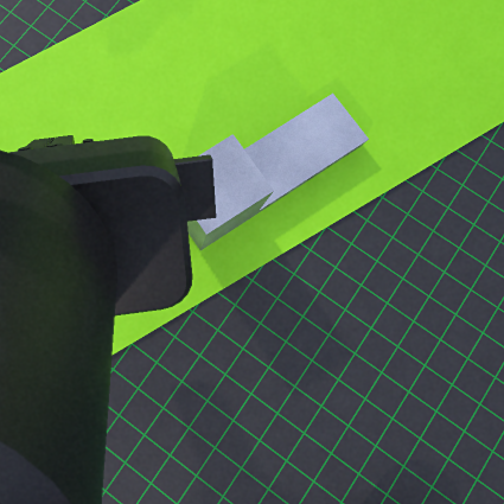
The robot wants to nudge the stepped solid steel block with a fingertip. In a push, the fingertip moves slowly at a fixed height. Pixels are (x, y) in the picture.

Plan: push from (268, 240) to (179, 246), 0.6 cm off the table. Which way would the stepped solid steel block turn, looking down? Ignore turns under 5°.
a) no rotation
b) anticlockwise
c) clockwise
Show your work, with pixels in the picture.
In the picture, it goes mostly left.
The center of mass is at (240, 183). Projected to the push's height, it's at (236, 190).
The push's line passes below the center of mass.
Pushing left, below the center of mass, turns it clockwise.
Answer: c
